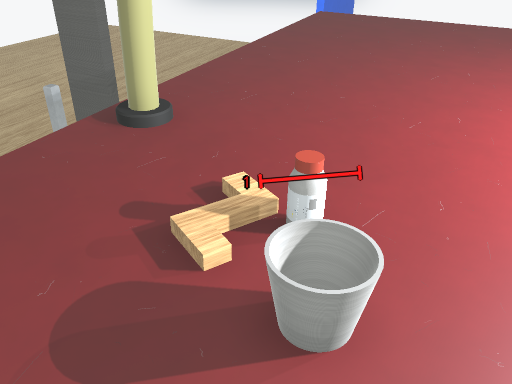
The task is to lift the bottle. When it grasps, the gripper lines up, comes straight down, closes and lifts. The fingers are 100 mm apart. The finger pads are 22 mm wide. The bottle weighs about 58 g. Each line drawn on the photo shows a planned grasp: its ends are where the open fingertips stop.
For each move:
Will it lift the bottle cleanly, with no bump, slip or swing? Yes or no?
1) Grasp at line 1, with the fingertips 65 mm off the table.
Yes
